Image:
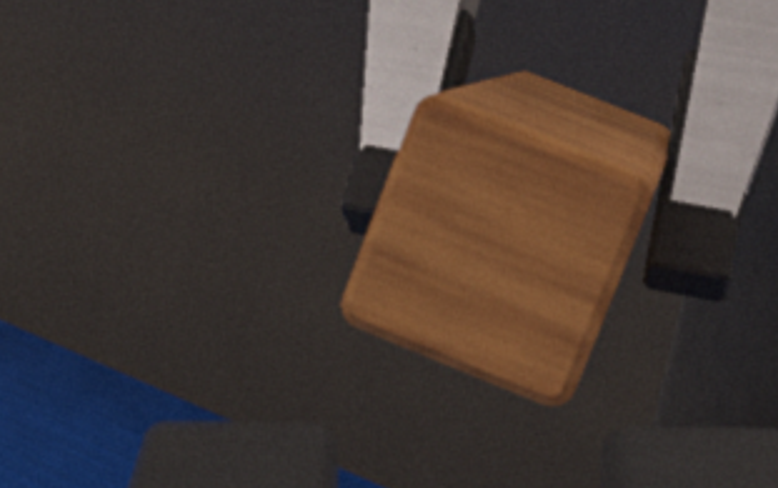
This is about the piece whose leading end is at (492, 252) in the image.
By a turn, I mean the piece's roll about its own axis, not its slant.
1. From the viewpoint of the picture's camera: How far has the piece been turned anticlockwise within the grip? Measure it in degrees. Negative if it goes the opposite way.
-12

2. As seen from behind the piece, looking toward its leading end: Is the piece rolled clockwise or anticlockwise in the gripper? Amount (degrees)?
anticlockwise, 12°
